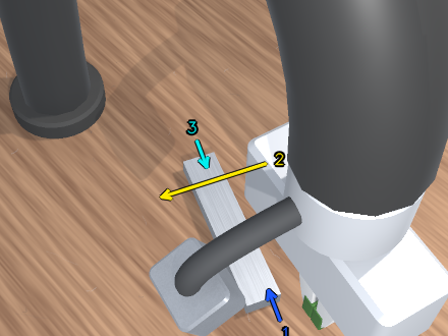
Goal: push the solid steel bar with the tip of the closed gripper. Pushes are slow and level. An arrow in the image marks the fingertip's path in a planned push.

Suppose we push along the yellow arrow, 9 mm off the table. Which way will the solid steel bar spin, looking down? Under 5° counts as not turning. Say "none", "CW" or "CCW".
CCW
